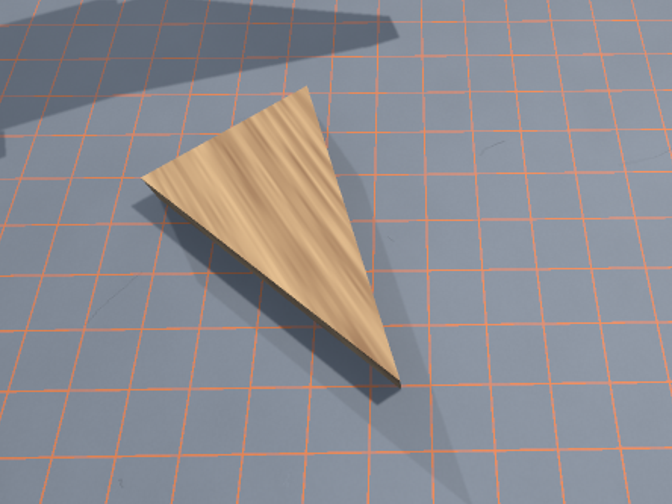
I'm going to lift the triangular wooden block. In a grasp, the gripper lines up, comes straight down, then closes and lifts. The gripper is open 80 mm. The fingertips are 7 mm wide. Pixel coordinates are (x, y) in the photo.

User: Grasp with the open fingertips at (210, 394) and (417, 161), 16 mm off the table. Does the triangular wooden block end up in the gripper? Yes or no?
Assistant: No
